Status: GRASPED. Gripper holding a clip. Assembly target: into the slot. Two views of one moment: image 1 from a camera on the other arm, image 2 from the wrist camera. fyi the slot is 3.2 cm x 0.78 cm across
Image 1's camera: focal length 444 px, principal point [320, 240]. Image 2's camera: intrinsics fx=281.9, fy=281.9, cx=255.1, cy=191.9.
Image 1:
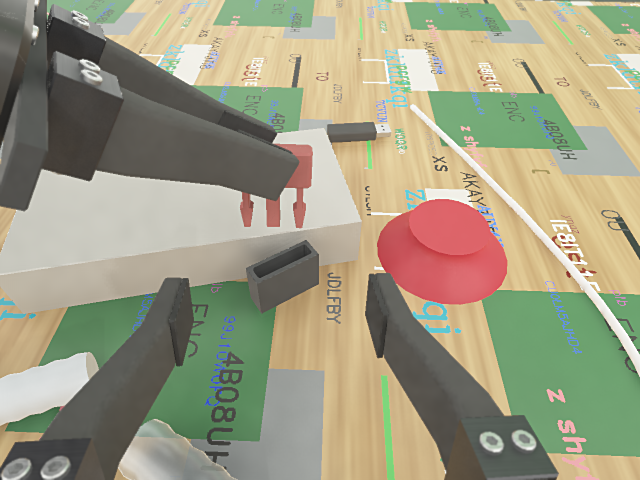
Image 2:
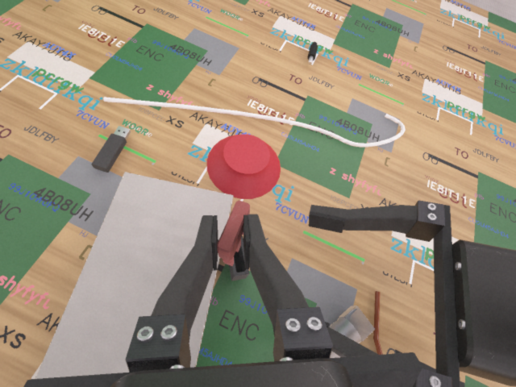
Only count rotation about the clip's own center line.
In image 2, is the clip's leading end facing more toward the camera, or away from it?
away
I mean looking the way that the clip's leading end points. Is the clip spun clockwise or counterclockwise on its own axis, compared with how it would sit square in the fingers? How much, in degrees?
clockwise, 23.2°
